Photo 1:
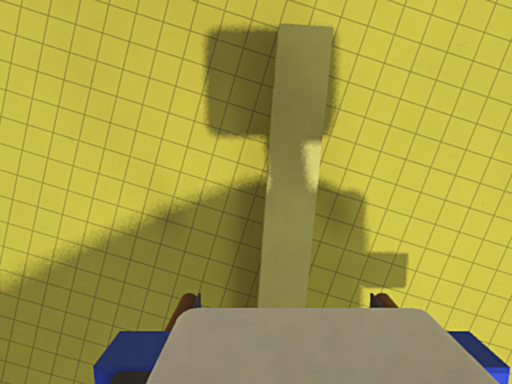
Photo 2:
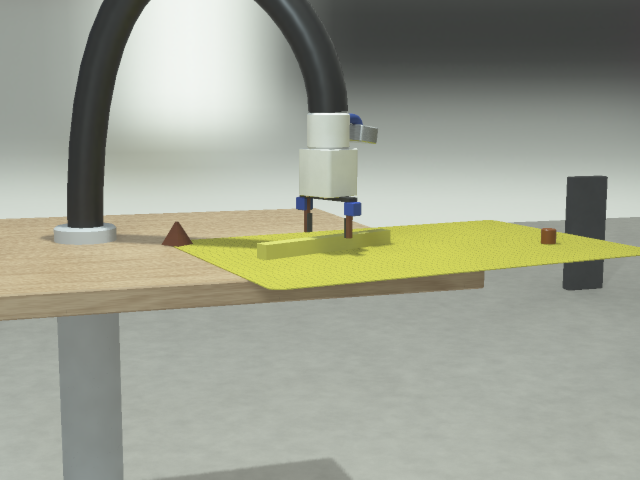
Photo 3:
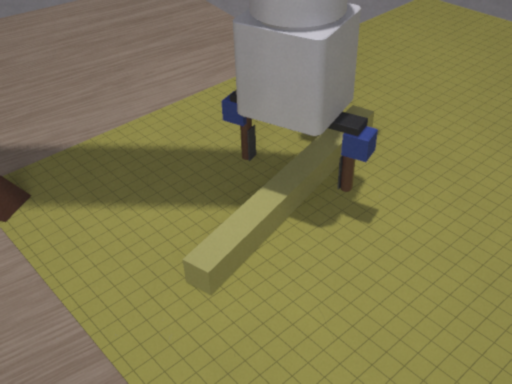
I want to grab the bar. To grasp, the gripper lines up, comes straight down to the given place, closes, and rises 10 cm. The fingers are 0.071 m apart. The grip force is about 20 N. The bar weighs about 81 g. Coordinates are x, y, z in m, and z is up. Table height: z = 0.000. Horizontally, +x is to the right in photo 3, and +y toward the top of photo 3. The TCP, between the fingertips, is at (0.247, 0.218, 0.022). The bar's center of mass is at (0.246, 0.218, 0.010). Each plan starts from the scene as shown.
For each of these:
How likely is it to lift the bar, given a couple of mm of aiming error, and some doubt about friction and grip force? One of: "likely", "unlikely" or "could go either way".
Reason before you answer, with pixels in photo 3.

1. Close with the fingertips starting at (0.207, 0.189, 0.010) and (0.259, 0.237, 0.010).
Open fingertips: (240, 211) and (310, 169)
Their height above the table: 0.010 m
Way in: a finger hits the bar at (306, 155).
Answer: unlikely

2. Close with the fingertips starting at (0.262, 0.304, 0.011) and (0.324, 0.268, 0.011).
Open fingertips: (307, 121) and (387, 142)
Their height above the table: 0.011 m
Way in: clear.
The fingers overlap it by 0.008 m from their tips.
Width at the pads: 0.020 m
Once gripped, the pads press on it about 5° from head-on.
Weight: about 81 g
Center of mass: (293, 184), 0.083 m horizontally from the middle of where it's gripped
The pads can hold that.
Answer: likely

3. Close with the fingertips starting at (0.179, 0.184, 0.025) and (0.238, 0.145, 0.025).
Open fingertips: (198, 199) and (288, 237)
Their height above the table: 0.025 m
Way in: clear.
Between the pads: nothing. They close 0.005 m short of it.
Answer: unlikely
